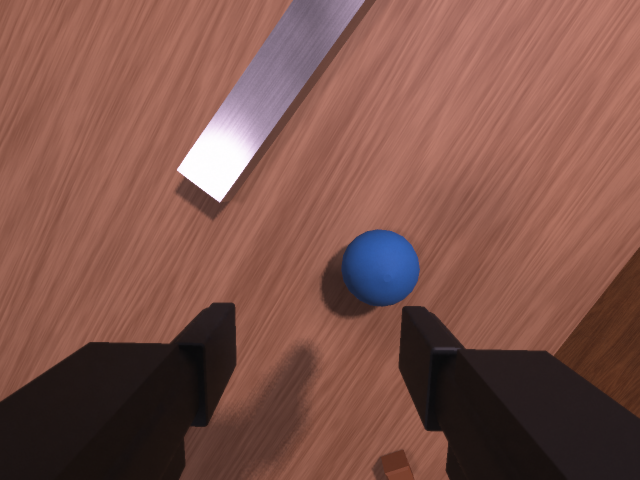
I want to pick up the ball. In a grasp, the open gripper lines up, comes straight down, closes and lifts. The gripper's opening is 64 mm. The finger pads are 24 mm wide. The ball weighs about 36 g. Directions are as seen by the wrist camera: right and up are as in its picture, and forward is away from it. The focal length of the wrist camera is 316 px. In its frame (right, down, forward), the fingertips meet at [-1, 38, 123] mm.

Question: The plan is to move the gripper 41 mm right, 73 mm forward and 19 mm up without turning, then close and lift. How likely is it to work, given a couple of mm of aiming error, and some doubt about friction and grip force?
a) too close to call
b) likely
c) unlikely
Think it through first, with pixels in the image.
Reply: Open fingertips: [332, 268] and [435, 270]
Their height above the table: 29 mm
Way in: clear.
The fingers overlap it by 20 mm from their tips.
Width at the pads: 46 mm
Once gripped, the pads press on it about 10° from head-on.
Weight: about 36 g
Center of mass: [379, 267], 1 mm horizontally from the middle of where it's gripped
The pads can hold that.
Answer: b
